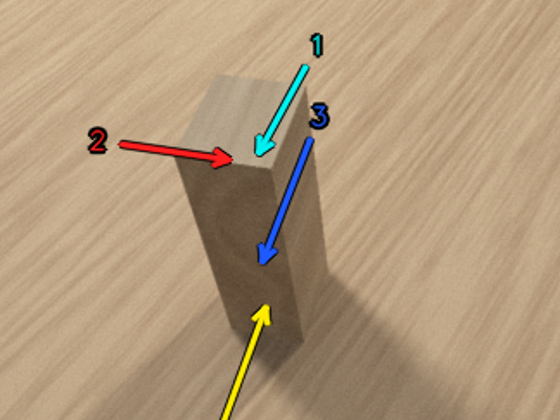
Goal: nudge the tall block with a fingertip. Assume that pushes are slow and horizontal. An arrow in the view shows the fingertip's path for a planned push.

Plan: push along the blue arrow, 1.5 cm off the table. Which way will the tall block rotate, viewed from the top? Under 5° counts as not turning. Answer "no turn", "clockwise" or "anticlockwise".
anticlockwise

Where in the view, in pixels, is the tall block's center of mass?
(264, 221)
